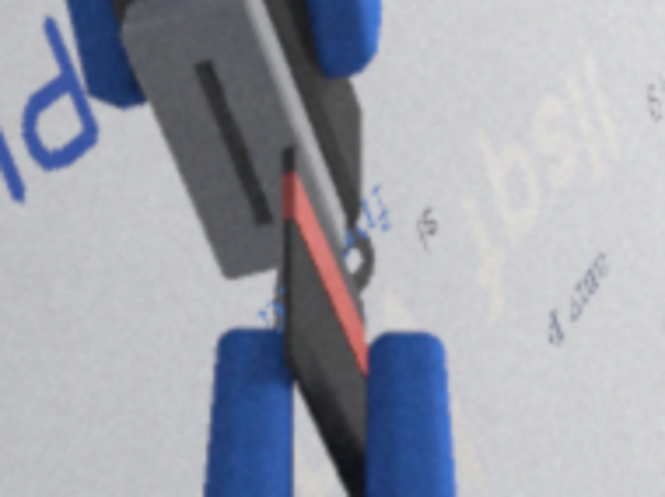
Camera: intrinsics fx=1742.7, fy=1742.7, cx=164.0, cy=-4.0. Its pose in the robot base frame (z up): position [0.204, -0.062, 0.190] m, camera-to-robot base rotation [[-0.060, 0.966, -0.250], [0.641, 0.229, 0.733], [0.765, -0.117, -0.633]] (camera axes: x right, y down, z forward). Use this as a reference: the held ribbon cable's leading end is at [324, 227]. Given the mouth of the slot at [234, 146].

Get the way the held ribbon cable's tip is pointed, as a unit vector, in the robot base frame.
[-0.66, 0.60, -0.46]

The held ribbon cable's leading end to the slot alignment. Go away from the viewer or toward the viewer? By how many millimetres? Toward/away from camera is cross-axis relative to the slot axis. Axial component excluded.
toward, 1 mm

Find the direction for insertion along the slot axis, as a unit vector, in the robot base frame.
[-0.67, 0.61, -0.43]

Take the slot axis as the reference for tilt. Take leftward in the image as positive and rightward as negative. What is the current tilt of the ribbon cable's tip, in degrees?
2°

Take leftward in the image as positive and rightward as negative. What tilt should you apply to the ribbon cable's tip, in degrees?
-2°

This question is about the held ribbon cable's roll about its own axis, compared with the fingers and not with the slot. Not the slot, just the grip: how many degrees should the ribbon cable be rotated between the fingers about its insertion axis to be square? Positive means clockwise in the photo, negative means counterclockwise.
20°

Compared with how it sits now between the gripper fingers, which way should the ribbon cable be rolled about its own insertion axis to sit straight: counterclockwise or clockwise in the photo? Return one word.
clockwise

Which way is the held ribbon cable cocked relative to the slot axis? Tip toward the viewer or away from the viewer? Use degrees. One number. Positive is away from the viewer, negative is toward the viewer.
1
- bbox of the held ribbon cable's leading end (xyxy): [282, 143, 364, 307]
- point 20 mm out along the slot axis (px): [217, 291]
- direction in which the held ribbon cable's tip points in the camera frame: [0.07, -0.44, 0.89]
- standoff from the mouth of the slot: 9 mm
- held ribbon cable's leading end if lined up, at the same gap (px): [227, 203]
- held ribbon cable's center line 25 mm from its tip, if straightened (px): [317, 441]
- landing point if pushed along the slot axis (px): [326, 169]
